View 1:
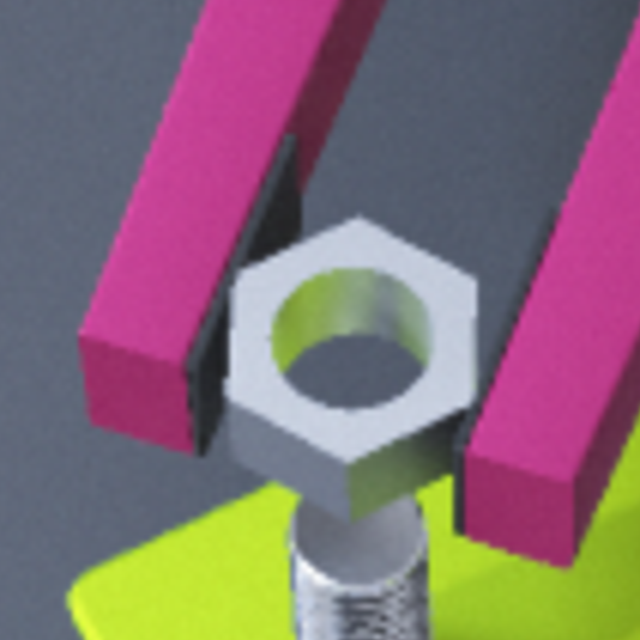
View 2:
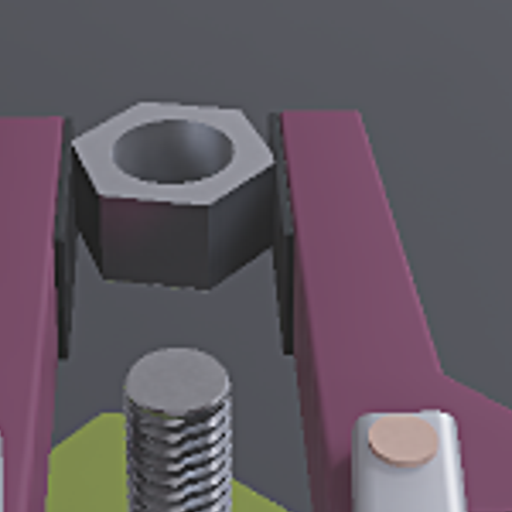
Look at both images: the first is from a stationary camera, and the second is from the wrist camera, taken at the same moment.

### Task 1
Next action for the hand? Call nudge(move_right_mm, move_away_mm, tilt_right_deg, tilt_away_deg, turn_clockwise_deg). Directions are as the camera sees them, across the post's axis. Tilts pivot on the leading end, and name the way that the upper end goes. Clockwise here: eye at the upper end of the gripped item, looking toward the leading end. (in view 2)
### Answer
nudge(-0.1, 0.9, 0, 0, 0)
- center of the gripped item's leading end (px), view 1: (355, 403)
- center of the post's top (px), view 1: (357, 528)
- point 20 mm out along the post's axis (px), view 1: (350, 382)
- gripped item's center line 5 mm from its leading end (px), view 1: (353, 365)
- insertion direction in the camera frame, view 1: [0.03, 0.51, 0.86]
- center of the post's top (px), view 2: (176, 378)
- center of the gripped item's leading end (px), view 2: (174, 235)
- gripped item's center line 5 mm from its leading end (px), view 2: (173, 186)
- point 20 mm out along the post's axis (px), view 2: (172, 188)
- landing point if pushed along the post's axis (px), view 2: (177, 385)
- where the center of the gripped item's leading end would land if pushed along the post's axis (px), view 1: (360, 516)
